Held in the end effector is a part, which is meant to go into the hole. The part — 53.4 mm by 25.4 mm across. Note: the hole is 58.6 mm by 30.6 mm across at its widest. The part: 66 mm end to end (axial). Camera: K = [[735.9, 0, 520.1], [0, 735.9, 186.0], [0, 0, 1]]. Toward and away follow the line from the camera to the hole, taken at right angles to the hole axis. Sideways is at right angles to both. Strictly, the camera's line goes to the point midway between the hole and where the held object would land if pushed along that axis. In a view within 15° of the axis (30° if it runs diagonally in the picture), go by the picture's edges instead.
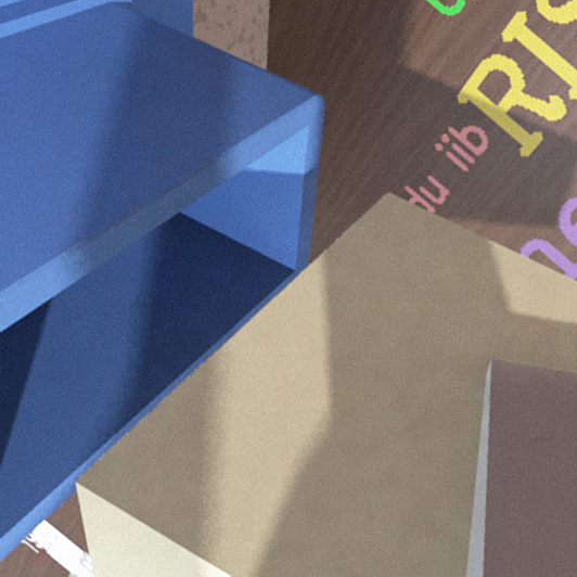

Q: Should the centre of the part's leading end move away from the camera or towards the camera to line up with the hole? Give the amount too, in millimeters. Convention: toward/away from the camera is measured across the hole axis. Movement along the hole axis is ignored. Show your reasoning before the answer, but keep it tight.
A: Leading end at [264, 369], hole at [165, 312]
Gap along the axis ≈ 15.9 mm
Pushed straight in, it lands at [162, 314]
Its miss has a component of 0.8 px towards the camera
Scale that way ≈ 3.87 px/mm
Offset = 0.8 / 3.87 = 0.2 mm
Answer: 0.2 mm away
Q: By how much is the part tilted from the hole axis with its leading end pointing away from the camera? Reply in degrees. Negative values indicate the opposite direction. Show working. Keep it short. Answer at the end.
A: Leading end at [264, 369]
30 mm back along its center line: [473, 482]
If it were straight, that would be at [473, 482]
The difference has a component of 0.0 px away from the camera
At about 0.57 px/mm, that's 0.0 / 0.57 = 0.0 mm
Its rear end leans asin(0.0 / 30) = 0° that way
Answer: 0
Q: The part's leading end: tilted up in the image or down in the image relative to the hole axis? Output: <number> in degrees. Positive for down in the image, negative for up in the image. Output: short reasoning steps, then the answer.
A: Leading end at [264, 369]
30 mm back along its center line: [473, 482]
If it were straight, that would be at [473, 482]
The difference has a component of 0.0 px up in the image
At about 8.96 px/mm, that's 0.0 / 8.96 = 0.0 mm
Its rear end leans asin(0.0 / 30) = 0° that way
Answer: 0
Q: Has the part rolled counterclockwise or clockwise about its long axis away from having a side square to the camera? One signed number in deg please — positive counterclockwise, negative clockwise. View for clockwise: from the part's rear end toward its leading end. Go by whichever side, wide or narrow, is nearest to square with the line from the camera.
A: -33
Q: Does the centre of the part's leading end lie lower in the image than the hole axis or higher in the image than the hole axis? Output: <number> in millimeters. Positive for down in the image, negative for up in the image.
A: 0.4
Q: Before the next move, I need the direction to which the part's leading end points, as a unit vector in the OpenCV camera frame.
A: [-0.90, -0.41, 0.18]
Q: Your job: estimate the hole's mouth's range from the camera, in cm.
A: 10.9 cm
